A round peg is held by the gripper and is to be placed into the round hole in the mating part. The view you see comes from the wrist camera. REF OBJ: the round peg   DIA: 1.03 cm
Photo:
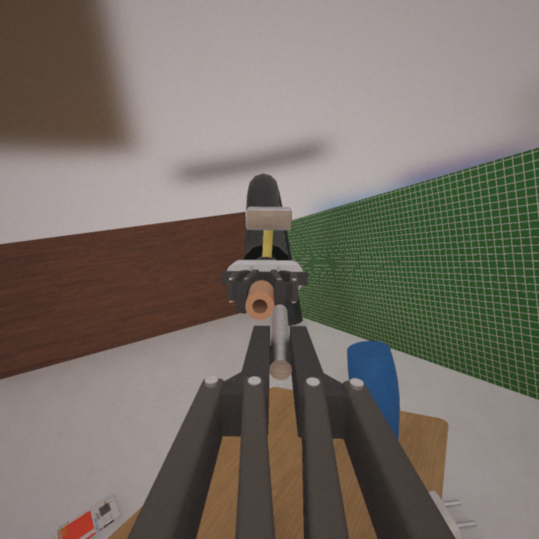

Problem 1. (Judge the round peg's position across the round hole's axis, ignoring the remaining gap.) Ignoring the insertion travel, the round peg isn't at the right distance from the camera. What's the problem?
It's too close to the camera.
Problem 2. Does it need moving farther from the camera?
Yes.
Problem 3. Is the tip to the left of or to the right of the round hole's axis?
right
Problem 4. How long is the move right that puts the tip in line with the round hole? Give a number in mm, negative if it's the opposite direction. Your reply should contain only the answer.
-14.8
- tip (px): (279, 311)
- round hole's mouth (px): (259, 306)
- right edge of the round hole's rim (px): (267, 306)
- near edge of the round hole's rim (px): (260, 299)
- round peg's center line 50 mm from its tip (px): (280, 347)
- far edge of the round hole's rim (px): (259, 313)
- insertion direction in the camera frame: [0.02, -0.22, 0.98]
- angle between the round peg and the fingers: 1°
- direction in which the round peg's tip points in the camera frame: [0.04, -0.22, 0.98]
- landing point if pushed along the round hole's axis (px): (279, 299)
